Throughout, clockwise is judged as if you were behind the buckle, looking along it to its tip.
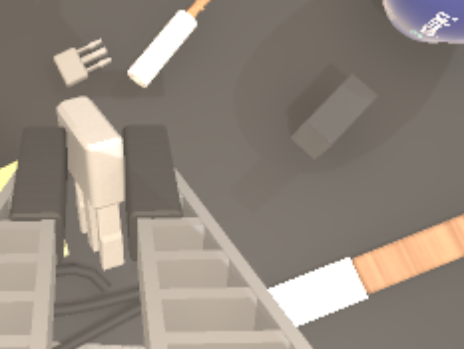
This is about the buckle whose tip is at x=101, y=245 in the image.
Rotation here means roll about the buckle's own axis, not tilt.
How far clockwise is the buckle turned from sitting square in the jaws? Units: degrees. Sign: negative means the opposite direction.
-19
